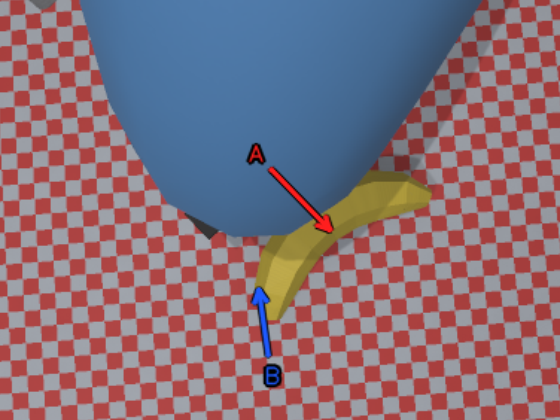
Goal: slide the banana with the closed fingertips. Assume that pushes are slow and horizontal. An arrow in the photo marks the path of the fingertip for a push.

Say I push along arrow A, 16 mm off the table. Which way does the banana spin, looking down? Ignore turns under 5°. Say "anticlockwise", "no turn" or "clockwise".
no turn
